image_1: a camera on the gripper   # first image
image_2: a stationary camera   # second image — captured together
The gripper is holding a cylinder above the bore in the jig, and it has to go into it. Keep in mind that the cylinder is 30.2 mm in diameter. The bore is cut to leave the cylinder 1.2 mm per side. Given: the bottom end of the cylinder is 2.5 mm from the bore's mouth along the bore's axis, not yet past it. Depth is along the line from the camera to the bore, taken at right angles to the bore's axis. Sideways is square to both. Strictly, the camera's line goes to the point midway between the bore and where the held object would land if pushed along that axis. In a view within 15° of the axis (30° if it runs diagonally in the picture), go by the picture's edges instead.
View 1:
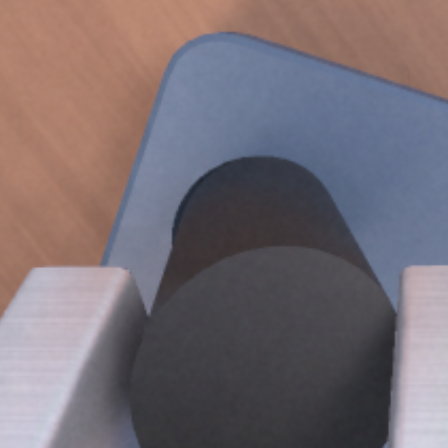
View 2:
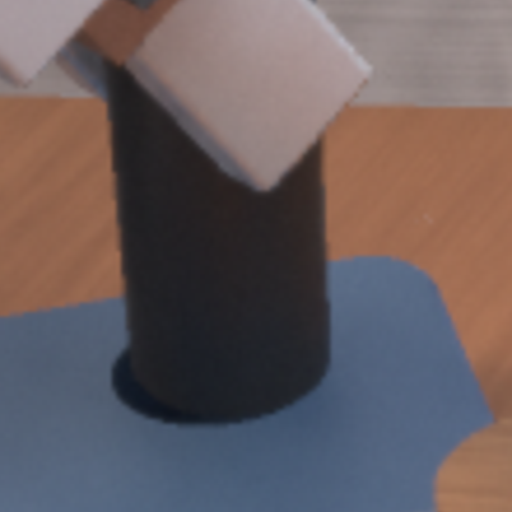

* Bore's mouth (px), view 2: x=219, y=367
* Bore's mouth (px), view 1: x=256, y=238
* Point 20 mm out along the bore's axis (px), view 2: x=200, y=252
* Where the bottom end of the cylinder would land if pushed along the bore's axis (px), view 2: x=232, y=367
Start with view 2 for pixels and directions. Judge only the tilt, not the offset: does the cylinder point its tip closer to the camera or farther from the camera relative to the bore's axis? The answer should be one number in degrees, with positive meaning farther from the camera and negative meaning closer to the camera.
8
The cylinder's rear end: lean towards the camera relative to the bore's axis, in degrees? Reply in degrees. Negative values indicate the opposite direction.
8
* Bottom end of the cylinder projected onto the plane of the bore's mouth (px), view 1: x=262, y=229
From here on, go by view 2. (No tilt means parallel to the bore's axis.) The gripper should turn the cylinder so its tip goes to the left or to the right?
So the tip goes to the right.
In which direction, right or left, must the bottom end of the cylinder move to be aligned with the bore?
Left
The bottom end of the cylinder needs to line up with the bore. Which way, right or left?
Left
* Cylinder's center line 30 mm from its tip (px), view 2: x=220, y=191
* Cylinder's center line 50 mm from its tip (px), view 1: x=270, y=333
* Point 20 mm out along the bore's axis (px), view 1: x=240, y=271
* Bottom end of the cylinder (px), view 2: x=230, y=353
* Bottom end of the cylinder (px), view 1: x=260, y=233
